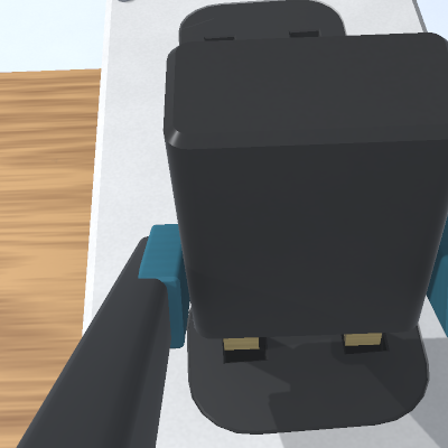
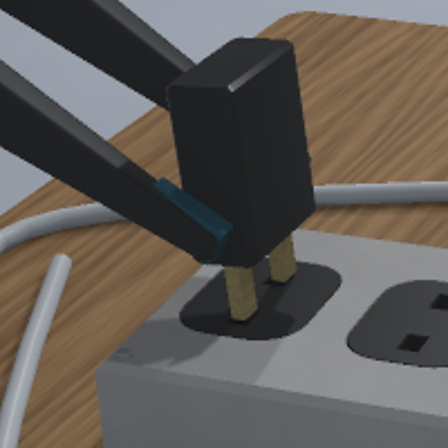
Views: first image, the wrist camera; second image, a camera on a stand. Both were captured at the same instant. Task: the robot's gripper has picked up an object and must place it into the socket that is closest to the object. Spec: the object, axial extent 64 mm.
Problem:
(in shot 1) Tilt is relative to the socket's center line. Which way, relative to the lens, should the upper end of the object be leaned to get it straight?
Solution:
Away from the lens
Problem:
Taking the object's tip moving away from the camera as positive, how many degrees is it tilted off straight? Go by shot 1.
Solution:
4°
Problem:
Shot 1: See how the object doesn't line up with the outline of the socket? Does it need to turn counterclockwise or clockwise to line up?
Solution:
counterclockwise
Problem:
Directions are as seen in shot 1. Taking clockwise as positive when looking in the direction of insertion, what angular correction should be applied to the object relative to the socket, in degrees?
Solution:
-3°
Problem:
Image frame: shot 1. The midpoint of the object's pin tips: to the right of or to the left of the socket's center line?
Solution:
left
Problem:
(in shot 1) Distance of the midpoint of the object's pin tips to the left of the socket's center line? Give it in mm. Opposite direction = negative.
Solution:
+0.7
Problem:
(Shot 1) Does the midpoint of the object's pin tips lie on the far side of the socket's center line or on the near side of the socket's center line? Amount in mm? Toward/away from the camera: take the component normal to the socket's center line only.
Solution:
far side, 0.8 mm
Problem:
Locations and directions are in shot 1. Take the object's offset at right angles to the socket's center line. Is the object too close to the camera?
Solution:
No.
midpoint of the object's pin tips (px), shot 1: (301, 338)
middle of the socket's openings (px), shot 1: (304, 343)
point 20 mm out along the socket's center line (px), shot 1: (307, 277)
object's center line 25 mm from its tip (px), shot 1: (304, 262)
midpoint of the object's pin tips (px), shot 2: (265, 295)
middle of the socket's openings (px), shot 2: (261, 297)
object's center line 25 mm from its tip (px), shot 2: (252, 207)
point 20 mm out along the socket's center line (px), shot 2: (255, 227)
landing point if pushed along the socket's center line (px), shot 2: (265, 296)
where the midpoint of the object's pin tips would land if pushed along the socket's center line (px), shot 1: (301, 339)
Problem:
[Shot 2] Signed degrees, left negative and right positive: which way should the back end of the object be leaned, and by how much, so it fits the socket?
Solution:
+4°
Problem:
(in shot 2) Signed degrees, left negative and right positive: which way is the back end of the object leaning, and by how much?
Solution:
-4°
